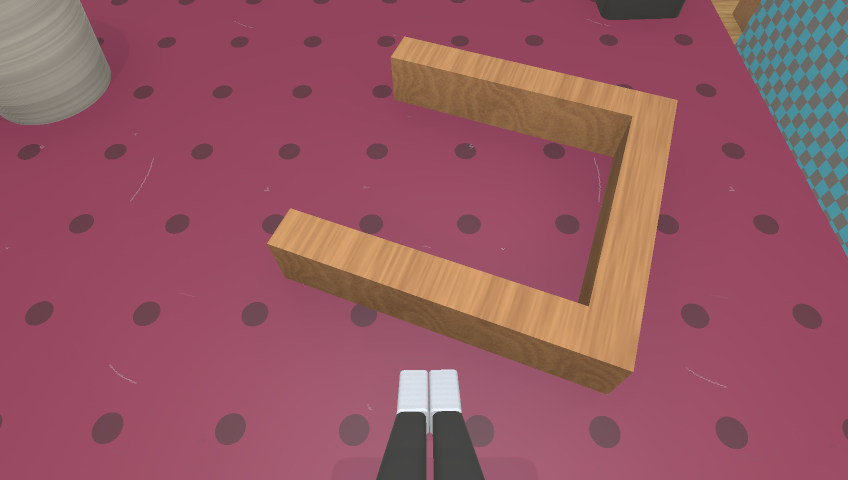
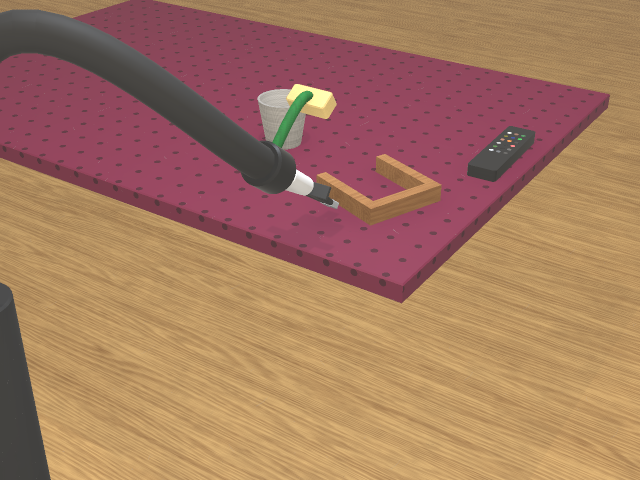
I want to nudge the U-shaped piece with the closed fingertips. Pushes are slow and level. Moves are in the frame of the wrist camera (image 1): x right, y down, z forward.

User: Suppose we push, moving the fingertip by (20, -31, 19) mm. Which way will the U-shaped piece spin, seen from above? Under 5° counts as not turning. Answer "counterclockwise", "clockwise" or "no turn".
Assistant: no turn

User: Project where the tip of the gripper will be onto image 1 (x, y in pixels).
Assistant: (482, 283)
